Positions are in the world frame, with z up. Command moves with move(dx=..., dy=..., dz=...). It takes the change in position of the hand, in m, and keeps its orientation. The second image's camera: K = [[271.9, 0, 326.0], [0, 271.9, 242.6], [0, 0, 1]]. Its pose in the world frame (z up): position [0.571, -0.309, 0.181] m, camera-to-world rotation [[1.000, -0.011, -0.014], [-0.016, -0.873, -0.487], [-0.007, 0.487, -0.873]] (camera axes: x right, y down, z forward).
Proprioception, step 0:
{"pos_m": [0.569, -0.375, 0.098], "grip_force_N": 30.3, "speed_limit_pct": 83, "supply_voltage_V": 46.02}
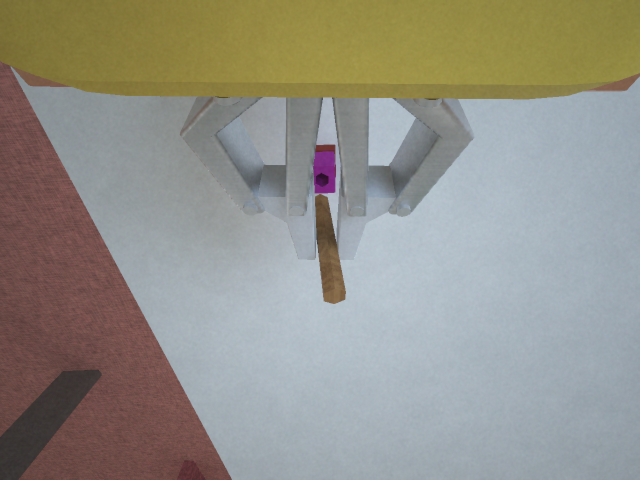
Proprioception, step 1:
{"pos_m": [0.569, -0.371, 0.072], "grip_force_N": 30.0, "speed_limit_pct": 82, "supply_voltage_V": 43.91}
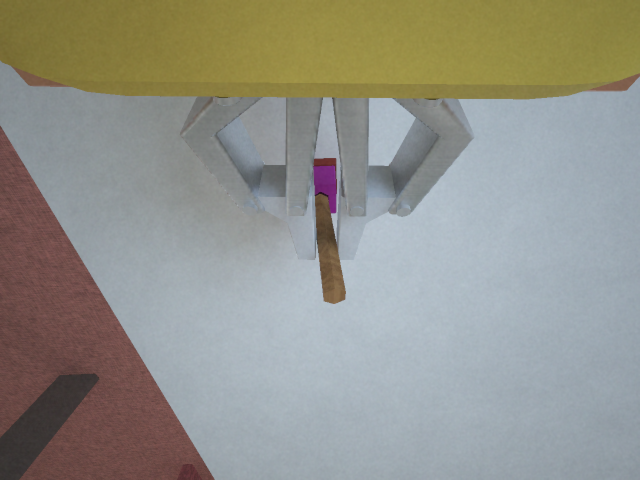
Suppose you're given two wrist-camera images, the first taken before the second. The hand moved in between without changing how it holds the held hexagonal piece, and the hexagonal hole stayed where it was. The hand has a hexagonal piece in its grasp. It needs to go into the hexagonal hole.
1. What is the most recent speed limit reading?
82%

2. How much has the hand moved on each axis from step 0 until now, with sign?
[0.000, 0.004, -0.026]
